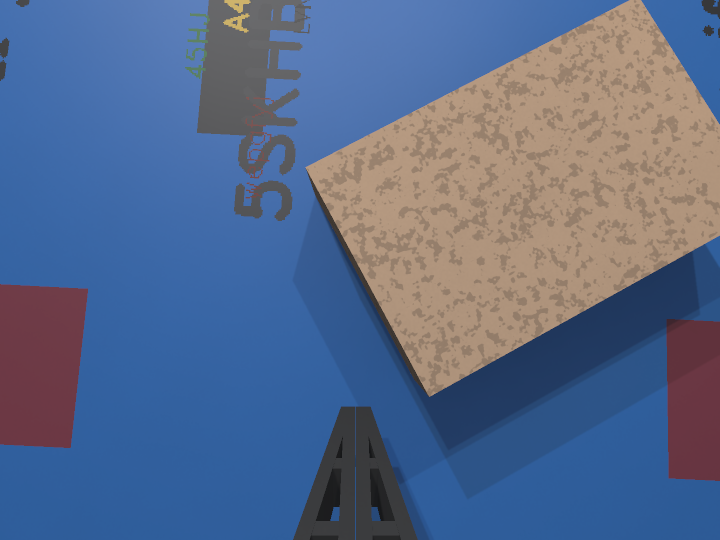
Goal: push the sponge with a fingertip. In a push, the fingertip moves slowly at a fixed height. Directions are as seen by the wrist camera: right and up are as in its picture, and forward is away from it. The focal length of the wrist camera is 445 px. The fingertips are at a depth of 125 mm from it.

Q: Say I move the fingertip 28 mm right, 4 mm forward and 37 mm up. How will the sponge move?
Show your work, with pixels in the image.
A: The push goes from [355, 420] to [451, 287].
In the image, it goes mostly up.
The center of mass is at [518, 200].
The push's line passes through the center of mass.
Pushing up, through the center of mass, slides it with almost no turn.
Answer: It slides along with almost no turn.
